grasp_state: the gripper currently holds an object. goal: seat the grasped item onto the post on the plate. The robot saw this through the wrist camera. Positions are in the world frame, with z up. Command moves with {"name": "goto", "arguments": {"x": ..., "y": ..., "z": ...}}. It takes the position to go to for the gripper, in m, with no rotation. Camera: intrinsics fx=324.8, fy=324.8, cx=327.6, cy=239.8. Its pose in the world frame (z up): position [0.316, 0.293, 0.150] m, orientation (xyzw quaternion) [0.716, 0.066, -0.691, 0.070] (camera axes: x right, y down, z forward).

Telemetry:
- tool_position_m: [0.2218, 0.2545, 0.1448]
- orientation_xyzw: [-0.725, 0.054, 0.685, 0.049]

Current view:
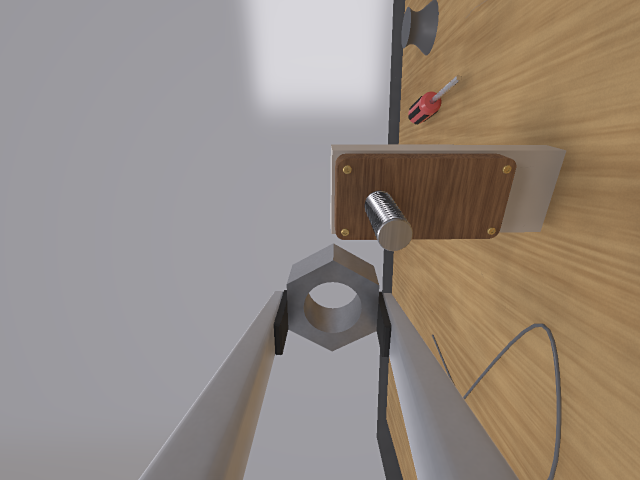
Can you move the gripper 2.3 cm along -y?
{"name": "goto", "arguments": {"x": 0.2218, "y": 0.2315, "z": 0.1448}}
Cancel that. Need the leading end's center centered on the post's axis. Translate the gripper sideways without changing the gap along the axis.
{"name": "goto", "arguments": {"x": 0.2218, "y": 0.2547, "z": 0.1162}}
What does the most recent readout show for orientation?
[-0.725, 0.054, 0.685, 0.049]
